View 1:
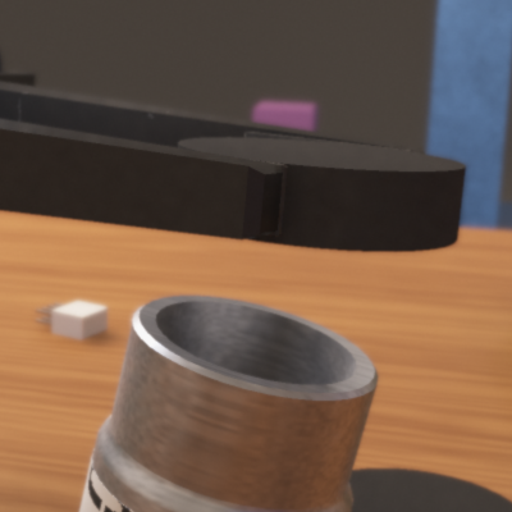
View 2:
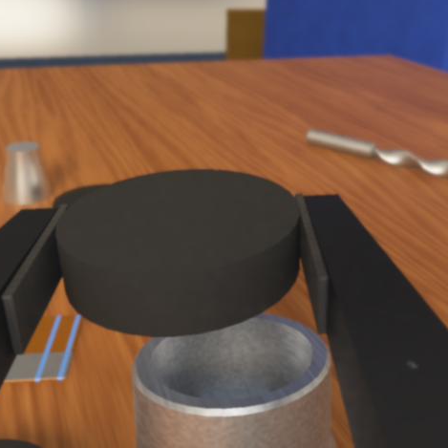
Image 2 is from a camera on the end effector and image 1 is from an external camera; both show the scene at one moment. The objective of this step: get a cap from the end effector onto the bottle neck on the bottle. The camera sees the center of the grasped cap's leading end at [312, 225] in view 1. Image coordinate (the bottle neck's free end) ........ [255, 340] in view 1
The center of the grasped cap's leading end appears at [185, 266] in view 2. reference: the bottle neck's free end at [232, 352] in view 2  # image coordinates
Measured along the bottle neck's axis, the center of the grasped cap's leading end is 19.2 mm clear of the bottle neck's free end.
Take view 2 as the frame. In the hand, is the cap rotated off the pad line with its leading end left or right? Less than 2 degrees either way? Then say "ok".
ok

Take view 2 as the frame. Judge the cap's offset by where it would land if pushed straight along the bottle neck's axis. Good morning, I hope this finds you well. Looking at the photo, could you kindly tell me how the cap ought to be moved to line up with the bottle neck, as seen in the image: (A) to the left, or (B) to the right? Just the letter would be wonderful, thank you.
B

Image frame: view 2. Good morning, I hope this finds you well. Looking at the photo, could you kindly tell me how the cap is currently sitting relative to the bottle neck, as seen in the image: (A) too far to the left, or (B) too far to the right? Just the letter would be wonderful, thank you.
A

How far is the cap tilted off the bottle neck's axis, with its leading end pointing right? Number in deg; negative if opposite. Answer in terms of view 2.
1

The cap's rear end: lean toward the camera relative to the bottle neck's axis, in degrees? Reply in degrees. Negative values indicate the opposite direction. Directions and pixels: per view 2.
10
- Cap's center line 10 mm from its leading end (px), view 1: [317, 166]
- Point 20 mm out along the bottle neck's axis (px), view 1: [284, 225]
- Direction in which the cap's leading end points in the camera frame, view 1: [-0.06, 0.98, 0.17]
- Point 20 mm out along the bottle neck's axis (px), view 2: [229, 261]
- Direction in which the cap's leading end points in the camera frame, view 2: [0.01, 0.94, 0.35]
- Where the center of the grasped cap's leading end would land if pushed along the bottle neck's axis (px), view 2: [189, 353]
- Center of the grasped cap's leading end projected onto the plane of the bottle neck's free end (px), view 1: [284, 332]
